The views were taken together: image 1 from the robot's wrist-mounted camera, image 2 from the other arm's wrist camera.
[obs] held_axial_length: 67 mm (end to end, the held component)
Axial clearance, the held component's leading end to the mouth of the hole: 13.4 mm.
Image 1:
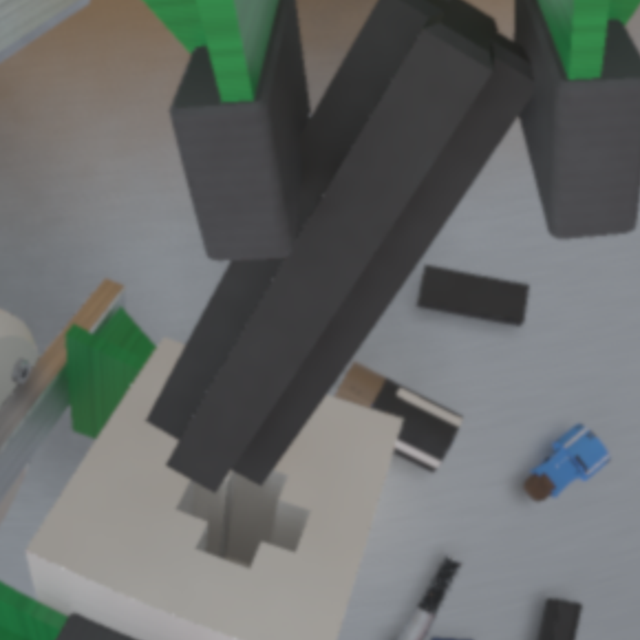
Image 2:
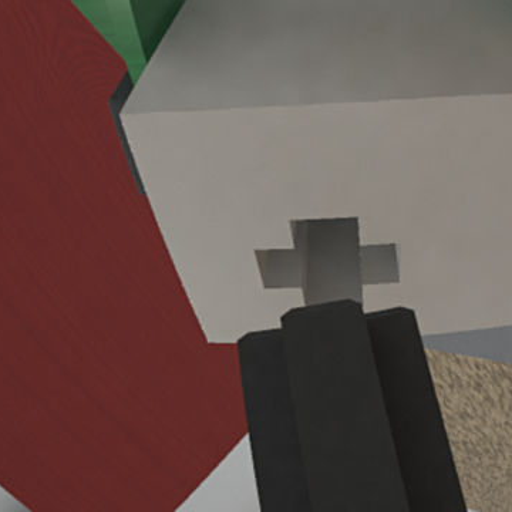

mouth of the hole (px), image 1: (243, 510)
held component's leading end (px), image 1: (208, 442)
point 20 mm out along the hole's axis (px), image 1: (256, 428)
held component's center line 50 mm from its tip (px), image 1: (386, 155)
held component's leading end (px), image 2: (326, 328)
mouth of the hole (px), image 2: (329, 267)
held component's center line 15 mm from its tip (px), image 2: (354, 468)
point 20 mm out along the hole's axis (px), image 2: (331, 409)
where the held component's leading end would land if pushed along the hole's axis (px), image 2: (326, 235)
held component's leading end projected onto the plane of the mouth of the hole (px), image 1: (204, 495)

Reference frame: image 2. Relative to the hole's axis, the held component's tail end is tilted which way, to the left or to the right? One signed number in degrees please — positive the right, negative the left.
9

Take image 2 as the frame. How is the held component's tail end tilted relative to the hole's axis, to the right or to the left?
right

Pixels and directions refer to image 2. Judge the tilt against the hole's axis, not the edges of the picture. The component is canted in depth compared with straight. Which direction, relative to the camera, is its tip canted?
Toward the camera

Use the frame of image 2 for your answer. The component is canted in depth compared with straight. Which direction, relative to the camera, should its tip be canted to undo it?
Away from the camera

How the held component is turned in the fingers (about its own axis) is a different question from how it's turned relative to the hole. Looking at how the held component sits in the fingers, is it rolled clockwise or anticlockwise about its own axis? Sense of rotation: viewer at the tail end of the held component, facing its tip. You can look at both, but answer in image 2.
clockwise

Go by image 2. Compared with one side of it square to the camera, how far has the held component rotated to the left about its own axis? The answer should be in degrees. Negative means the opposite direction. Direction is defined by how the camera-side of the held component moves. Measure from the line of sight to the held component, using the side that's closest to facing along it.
1

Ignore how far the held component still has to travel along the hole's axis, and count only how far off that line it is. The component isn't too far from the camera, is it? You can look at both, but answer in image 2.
No, it isn't.

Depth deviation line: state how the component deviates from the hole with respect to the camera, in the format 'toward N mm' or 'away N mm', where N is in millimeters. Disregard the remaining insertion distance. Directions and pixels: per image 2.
toward 6.2 mm

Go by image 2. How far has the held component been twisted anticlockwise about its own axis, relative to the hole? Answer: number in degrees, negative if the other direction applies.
1

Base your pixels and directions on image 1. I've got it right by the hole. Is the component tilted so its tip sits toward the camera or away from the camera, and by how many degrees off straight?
Tip toward the camera, 4°

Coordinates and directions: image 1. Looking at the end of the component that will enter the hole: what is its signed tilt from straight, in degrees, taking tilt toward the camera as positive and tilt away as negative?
4°
